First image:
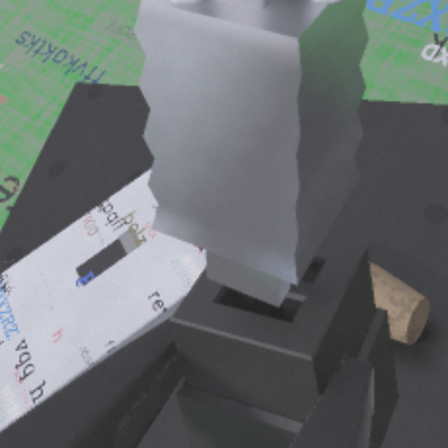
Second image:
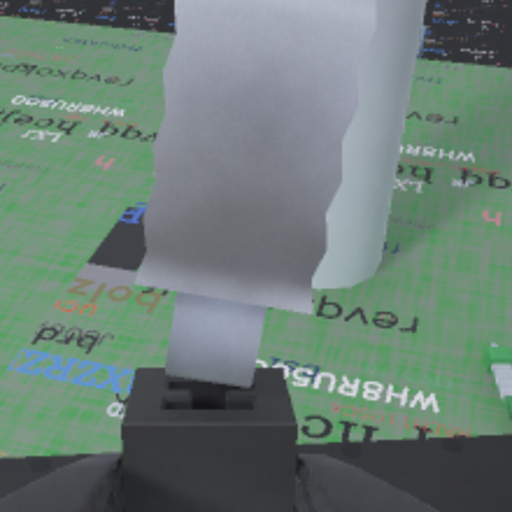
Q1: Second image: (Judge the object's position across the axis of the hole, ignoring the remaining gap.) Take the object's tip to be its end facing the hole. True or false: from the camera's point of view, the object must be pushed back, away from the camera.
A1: True

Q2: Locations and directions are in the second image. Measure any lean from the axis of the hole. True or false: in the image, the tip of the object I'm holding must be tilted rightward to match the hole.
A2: True
